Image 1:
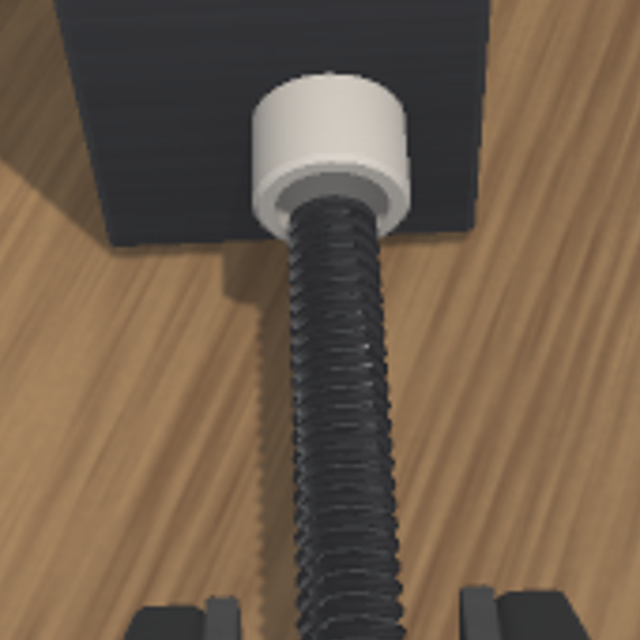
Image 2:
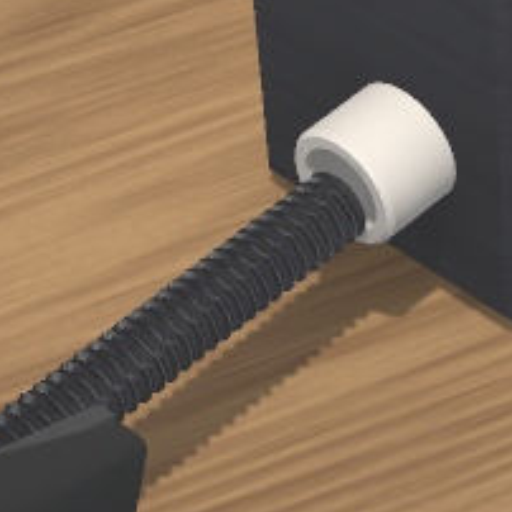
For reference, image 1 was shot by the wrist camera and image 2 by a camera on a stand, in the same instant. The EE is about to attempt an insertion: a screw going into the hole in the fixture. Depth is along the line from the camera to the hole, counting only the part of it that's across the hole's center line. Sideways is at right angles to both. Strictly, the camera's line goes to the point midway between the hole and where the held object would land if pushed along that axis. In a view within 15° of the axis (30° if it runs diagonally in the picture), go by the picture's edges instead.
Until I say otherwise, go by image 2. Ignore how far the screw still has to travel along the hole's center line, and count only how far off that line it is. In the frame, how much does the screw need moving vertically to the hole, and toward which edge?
0.7 mm, toward the top edge
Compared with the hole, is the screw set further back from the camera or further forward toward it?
Further back
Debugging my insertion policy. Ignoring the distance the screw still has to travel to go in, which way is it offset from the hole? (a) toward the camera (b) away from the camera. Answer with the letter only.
b
